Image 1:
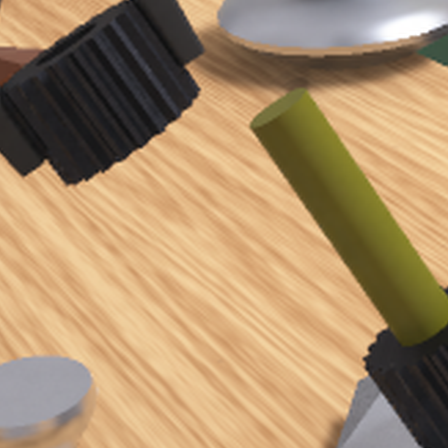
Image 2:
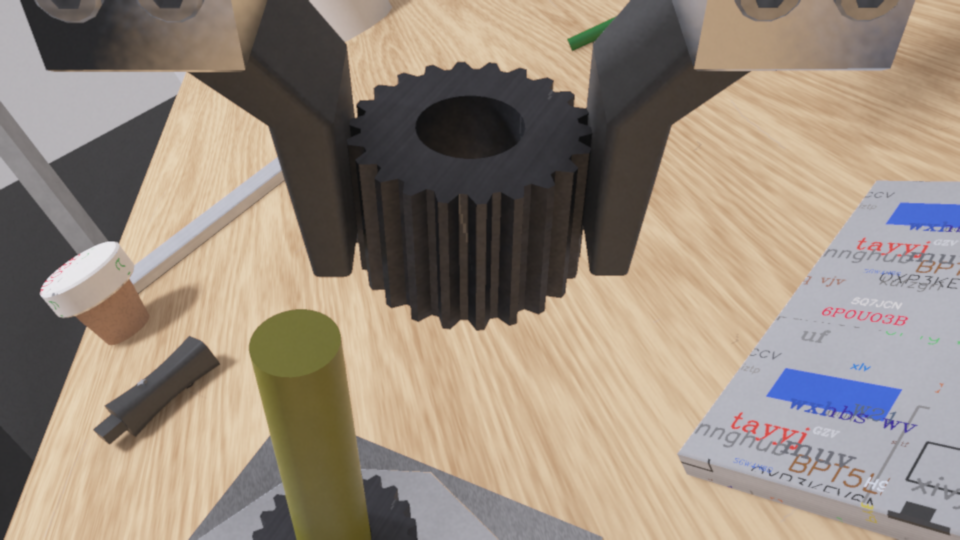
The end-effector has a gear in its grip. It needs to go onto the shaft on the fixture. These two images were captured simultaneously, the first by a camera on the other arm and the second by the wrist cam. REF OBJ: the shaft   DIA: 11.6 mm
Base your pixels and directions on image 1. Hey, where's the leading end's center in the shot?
x=132, y=136
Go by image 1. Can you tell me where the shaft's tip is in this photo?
x=277, y=107
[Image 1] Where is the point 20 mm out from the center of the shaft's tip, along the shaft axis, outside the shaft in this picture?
x=210, y=10
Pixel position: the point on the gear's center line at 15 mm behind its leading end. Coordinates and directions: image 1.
x=78, y=61
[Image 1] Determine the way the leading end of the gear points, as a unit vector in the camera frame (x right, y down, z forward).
[0.54, 0.80, 0.26]
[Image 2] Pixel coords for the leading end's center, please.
x=470, y=250
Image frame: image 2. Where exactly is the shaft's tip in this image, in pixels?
x=295, y=341
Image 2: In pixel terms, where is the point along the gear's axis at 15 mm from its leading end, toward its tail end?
x=470, y=150
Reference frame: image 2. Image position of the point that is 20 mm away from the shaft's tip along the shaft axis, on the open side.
x=270, y=221
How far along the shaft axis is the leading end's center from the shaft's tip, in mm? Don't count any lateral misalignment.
11 mm
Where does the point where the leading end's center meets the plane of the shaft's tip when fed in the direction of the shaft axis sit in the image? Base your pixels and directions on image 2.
x=470, y=312
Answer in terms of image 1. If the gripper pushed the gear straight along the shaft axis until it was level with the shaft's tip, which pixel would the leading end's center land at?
x=171, y=189
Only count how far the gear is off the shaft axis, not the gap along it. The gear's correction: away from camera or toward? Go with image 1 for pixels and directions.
Away from the camera.
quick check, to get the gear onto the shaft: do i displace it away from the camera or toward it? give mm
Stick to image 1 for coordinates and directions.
away from the camera, 5 mm
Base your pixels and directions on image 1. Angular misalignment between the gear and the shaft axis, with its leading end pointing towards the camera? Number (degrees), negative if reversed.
0
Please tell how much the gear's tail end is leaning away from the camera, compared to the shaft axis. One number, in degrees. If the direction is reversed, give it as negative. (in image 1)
0
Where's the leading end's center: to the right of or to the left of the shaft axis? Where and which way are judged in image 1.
left
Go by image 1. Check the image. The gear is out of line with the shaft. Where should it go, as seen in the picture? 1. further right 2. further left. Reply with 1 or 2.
1
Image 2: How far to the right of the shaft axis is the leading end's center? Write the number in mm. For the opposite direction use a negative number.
23
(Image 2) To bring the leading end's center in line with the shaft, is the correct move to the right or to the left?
left
